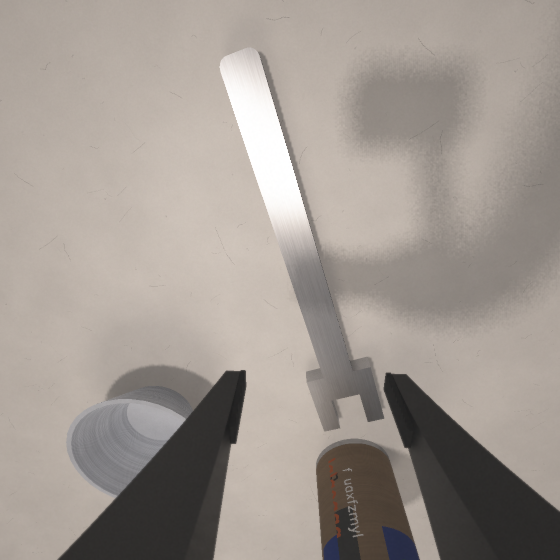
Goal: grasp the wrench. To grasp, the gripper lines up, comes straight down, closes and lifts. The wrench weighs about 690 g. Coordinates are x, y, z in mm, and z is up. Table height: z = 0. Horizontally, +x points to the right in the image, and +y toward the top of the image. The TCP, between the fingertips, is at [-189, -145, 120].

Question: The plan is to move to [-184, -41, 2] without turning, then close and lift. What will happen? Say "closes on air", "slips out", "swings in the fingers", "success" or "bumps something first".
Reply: bumps something first

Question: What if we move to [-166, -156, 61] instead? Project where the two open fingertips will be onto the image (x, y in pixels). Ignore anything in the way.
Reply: [301, 325] and [398, 326]

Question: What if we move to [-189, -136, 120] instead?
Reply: [245, 356] and [387, 359]

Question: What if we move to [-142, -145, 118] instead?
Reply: [368, 376] and [506, 379]

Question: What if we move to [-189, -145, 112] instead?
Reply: [248, 365] and [379, 367]
